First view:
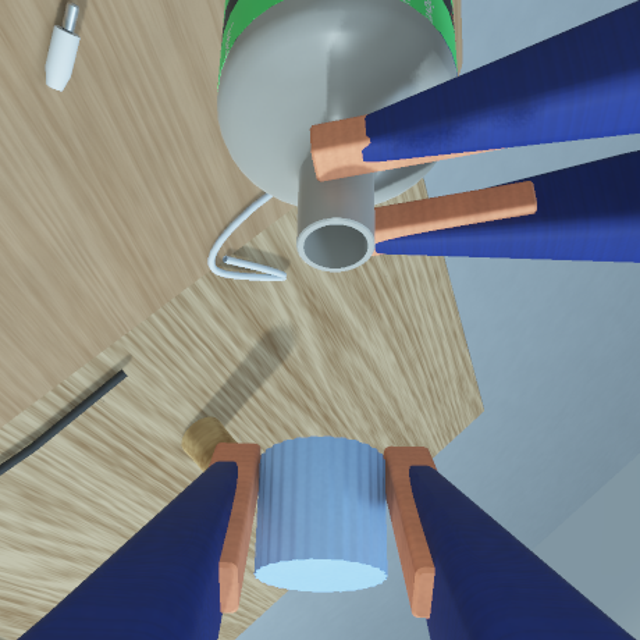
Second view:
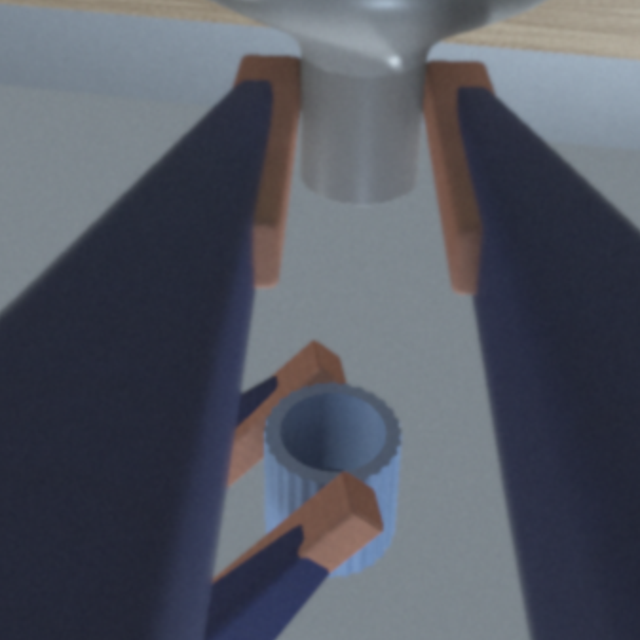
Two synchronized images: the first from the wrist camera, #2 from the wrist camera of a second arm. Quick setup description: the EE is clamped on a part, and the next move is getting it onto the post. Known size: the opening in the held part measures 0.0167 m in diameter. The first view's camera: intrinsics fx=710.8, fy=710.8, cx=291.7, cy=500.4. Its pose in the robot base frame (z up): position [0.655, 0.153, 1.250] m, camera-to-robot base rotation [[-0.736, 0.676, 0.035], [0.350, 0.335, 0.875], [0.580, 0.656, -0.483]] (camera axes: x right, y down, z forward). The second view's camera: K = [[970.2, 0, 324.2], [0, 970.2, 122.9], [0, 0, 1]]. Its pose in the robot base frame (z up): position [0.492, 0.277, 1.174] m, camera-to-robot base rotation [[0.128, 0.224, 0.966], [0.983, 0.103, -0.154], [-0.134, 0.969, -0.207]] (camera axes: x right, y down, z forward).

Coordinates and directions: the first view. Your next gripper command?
Shift the part 2.1 mm right and 2.0 mm away from the camera. Then guide it straight on.
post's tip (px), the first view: [335, 247]
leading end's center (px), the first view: [322, 462]
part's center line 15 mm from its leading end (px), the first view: [320, 545]
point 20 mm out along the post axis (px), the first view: [335, 333]
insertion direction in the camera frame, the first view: [0.03, -0.94, 0.35]
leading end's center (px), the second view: [333, 430]
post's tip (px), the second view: [358, 175]
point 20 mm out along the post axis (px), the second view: [353, 296]
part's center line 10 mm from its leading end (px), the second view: [331, 476]
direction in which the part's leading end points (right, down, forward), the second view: [0.02, -0.89, -0.46]
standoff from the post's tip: 47.7 mm
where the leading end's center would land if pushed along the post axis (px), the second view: [341, 168]
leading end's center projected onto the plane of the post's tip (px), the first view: [325, 240]
